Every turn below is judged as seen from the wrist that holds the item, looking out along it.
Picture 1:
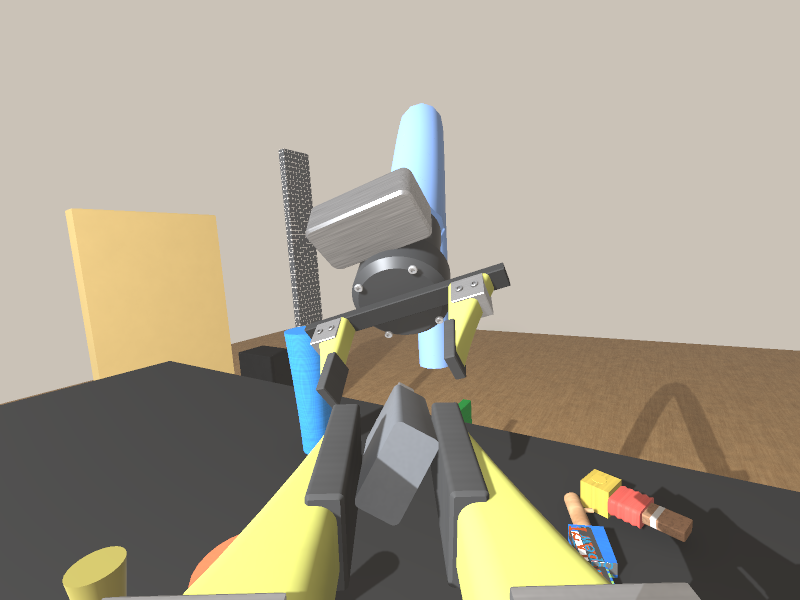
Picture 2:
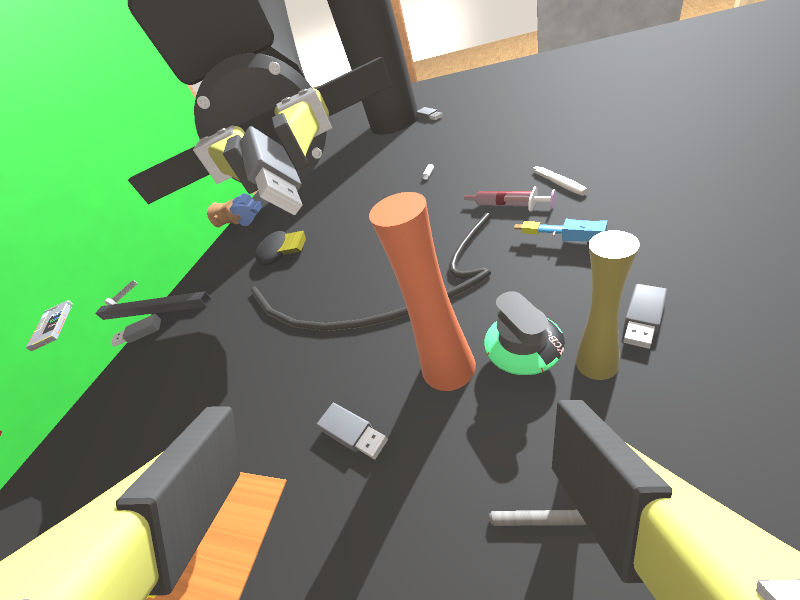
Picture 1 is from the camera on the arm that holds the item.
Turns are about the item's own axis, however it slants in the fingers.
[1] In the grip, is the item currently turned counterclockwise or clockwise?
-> clockwise
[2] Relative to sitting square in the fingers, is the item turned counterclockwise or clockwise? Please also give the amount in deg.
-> clockwise, 29°
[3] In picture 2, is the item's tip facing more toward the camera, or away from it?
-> toward
